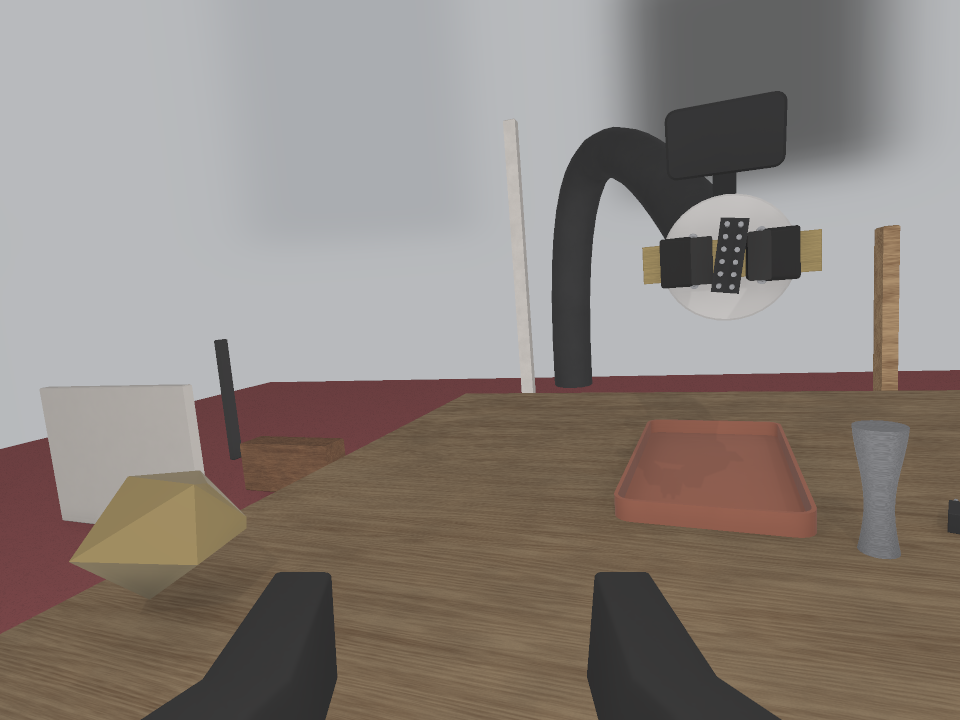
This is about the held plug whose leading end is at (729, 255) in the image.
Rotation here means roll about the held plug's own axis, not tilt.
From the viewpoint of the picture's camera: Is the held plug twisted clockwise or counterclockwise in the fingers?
Clockwise
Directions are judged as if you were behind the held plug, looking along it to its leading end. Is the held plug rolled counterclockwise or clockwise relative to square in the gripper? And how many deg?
Counterclockwise, 9°
